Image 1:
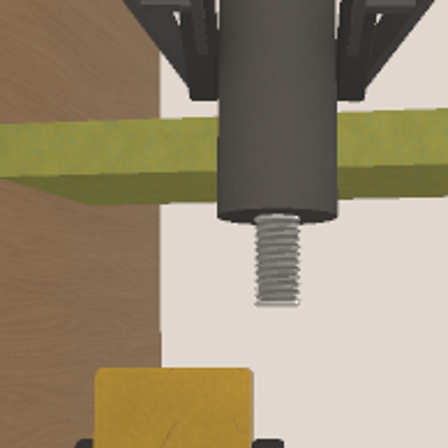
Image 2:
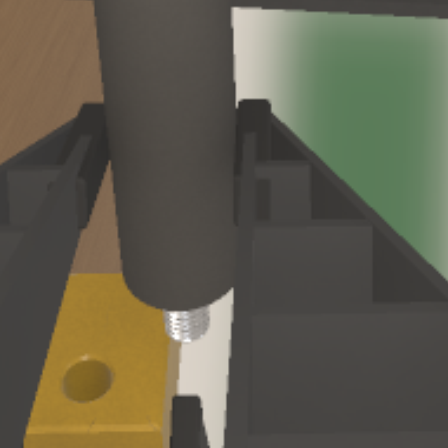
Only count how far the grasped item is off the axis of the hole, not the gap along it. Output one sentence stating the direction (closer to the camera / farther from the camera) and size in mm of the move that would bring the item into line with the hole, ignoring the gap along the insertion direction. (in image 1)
Move it 1.3 mm closer to the camera.
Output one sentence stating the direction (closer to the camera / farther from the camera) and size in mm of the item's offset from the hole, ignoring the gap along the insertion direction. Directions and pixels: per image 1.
The item is 1.3 mm farther from the camera.
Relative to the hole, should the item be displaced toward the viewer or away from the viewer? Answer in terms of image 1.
Toward the viewer
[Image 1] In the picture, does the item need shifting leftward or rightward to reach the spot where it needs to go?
It needs shifting leftward.
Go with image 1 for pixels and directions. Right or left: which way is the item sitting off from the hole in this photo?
right
